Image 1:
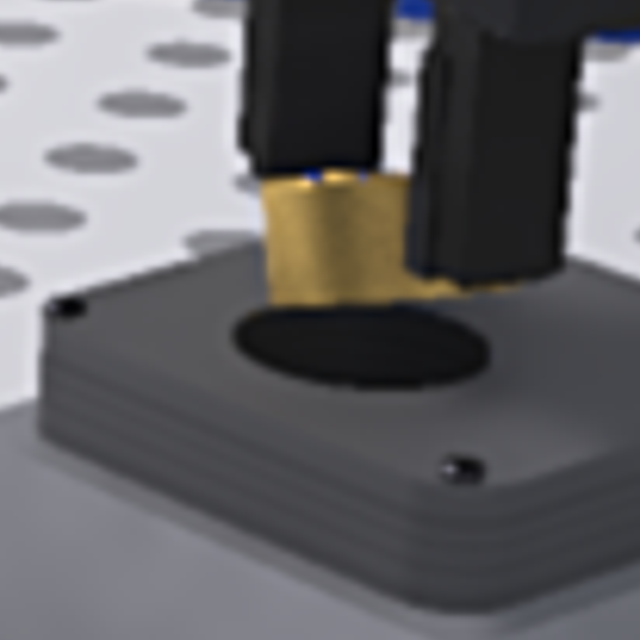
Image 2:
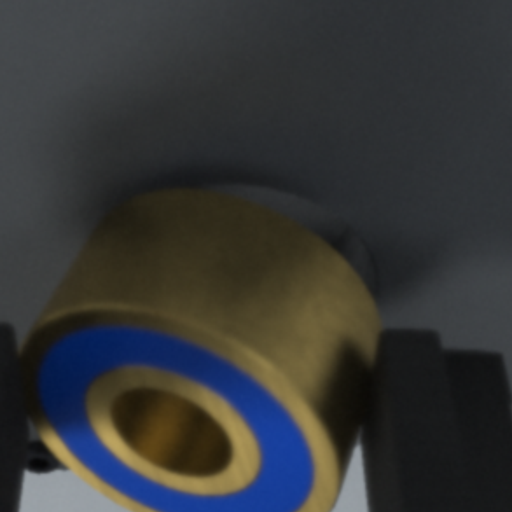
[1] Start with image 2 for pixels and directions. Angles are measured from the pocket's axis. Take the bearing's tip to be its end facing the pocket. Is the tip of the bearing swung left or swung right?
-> It's swung right.
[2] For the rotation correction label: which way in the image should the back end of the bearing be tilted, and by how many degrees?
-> Right, 19.9°
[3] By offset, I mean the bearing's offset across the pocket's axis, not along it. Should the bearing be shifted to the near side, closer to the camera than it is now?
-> No
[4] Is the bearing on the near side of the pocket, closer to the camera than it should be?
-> Yes
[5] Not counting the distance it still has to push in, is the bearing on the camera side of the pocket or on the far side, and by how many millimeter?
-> On the camera side, 5.0 mm.
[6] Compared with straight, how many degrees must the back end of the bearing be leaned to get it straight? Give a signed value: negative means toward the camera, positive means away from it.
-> +2.8°
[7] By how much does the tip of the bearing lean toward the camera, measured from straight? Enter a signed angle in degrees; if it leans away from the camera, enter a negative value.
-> -2.8°
